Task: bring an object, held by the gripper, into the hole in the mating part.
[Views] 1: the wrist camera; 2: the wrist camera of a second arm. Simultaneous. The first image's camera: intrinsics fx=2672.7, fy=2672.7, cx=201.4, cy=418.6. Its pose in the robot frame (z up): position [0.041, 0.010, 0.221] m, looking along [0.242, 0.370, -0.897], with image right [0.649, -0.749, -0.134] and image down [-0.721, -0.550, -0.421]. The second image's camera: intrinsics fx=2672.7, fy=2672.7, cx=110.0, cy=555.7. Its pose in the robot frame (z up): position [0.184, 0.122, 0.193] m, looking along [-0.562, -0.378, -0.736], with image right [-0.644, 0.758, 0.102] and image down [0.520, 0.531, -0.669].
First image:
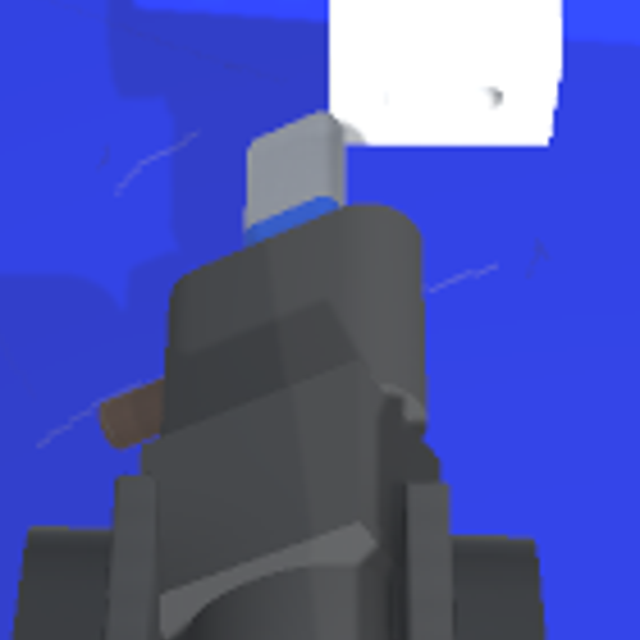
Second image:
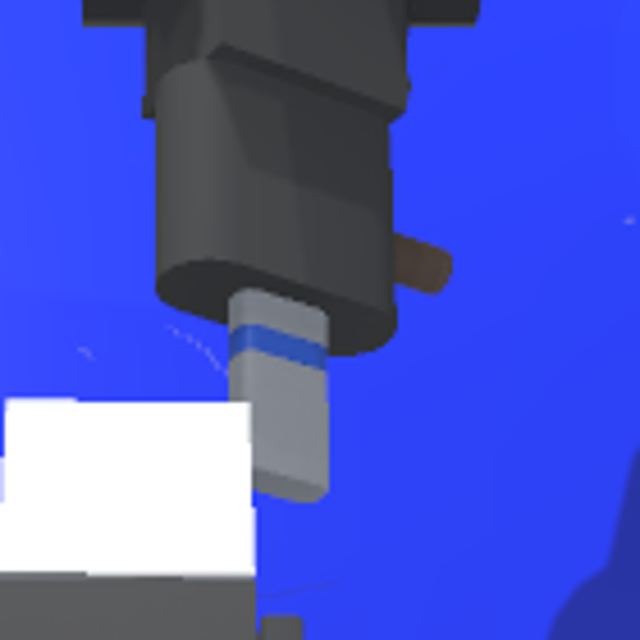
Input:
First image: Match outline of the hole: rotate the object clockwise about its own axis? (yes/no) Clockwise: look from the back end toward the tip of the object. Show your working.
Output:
Across its tip, its midline runs from (253, 158) to (340, 120)
Matched to the hole, that would run from (245, 139) to (346, 139)
So it's rolled about 30° counterclockwise
So: yes
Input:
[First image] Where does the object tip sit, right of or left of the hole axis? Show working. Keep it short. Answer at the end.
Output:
Tip at (296, 139), hole at (443, 101)
Gap along the axis ≈ 0.9 mm
Pushed straight in, it lands at (296, 125)
Its miss has a component of 146.8 px left
Scale that way ≈ 17.47 px/mm
Offset = 146.8 / 17.47 = 8.4 mm
So: left
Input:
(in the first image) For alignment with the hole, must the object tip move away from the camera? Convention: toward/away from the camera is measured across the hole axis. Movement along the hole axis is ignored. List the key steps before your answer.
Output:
The first image: tip at (296, 139), hole at (443, 101)
The second image: tip at (279, 486), hole at (127, 464)
Let g be the gap along the axis, d the offset away from the first image's camera, and s the offset to the right in the first image
s ≈ -8.4 mm
In the first image it looks 1.9 mm out along the axis: 0.85 g + 0.52 d + 0.02 s = 1.9
In the second image it looks -1.1 mm out along the axis: 0.71 g - 0.7 d + 0.02 s = -1.1
Solving: g = 1.0 mm, d = 2.3 mm
So: no
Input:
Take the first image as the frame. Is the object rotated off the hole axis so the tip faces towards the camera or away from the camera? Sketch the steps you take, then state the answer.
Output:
If it were straight, the object would be seen about 59° from end-on
It's seen about 42° from end-on
Its back end leans 59 - 42 = 17° towards the camera, so its tip points away from the camera
So: away
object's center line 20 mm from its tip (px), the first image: (292, 392)
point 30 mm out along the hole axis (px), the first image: (453, 594)
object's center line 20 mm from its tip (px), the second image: (275, 176)
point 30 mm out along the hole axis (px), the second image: (129, 115)
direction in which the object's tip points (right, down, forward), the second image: [-0.02, 0.91, -0.42]
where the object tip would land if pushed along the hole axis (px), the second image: (279, 498)
